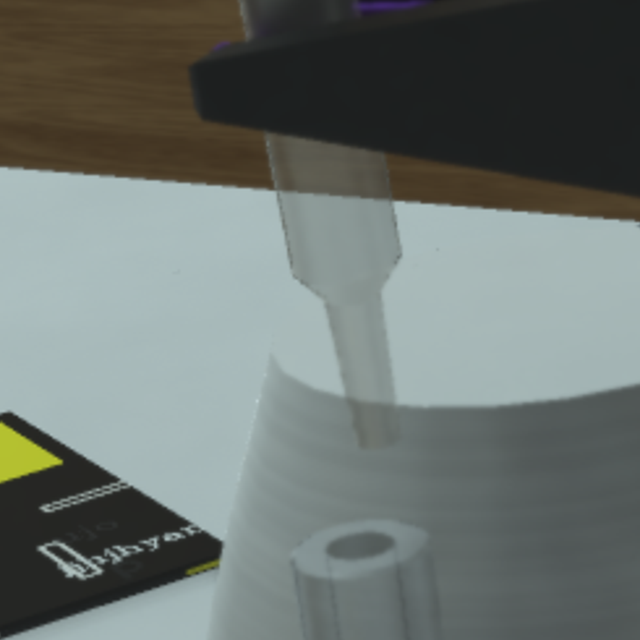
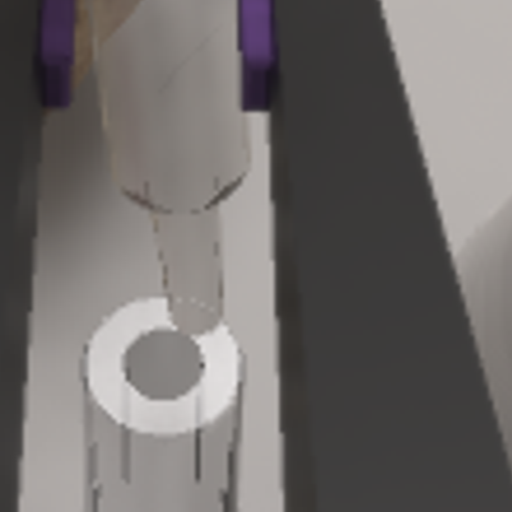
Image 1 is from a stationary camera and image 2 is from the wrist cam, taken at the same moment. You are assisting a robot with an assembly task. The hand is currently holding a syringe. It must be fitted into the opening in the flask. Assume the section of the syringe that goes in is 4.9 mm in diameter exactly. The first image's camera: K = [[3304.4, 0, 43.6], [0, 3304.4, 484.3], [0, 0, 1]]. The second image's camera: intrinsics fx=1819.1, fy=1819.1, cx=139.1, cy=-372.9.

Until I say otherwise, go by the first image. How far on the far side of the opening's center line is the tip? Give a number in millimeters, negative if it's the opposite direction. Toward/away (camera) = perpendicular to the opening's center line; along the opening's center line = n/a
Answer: +1.1
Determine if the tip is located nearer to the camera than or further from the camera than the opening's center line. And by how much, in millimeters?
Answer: Further, 1.1 mm
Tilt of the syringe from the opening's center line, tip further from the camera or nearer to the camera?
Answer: Further
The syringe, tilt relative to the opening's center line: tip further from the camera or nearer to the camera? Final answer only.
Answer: Further
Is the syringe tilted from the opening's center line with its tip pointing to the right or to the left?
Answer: Right
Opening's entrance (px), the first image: [360, 545]
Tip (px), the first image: [378, 439]
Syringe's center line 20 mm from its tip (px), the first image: [340, 230]
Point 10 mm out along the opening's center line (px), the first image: [345, 441]
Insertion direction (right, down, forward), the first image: [0.16, 0.92, 0.35]
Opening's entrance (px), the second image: [163, 363]
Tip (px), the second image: [196, 312]
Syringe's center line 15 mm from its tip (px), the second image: [181, 175]
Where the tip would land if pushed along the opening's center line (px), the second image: [193, 389]
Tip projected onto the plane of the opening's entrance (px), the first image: [392, 536]
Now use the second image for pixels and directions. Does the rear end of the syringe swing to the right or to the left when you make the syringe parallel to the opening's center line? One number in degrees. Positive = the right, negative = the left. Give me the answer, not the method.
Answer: +5
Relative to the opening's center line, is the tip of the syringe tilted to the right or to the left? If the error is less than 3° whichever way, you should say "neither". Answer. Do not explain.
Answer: Right
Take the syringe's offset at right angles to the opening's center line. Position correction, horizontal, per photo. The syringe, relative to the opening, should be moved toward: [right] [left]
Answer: Left
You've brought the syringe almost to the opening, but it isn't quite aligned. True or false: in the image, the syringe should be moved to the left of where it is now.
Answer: True
